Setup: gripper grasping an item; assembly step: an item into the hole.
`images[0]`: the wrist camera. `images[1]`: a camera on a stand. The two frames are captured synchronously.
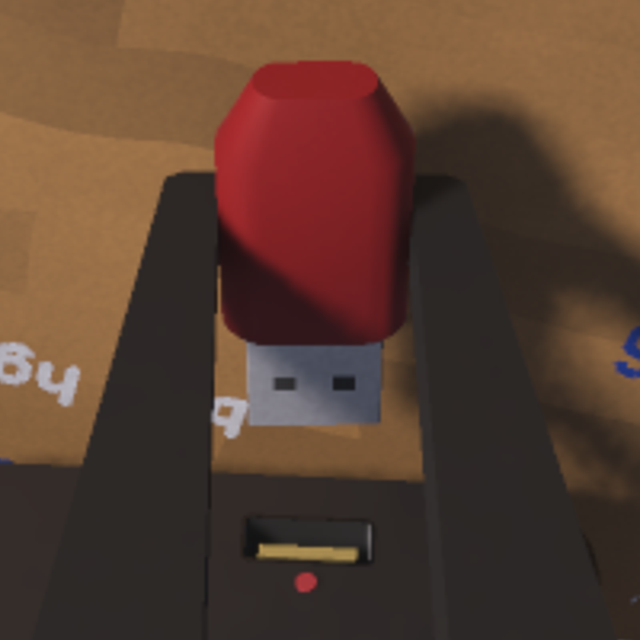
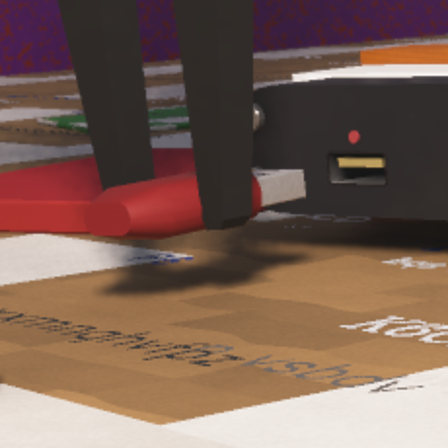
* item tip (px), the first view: [313, 408]
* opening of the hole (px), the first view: [307, 540]
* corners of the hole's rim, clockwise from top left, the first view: [246, 517], [371, 522], [370, 563], [243, 557]
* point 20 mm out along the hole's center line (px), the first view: [314, 404]
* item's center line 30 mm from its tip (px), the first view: [314, 157]
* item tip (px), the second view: [277, 183]
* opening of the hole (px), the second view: [357, 168]
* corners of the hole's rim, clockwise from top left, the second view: [328, 153], [384, 154], [386, 184], [330, 182]
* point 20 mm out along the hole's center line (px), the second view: [274, 183]
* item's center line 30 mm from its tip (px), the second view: [144, 211]
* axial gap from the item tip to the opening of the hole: 19.3 mm
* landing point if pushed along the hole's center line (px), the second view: [357, 169]
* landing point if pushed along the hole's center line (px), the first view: [307, 538]
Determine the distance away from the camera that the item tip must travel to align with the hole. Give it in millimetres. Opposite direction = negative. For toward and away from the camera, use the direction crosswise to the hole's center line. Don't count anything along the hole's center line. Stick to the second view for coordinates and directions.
0.0
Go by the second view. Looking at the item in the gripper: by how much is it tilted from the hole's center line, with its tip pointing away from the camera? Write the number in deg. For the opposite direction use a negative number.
+1
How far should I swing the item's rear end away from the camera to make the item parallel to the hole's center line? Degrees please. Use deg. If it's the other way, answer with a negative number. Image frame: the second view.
+1
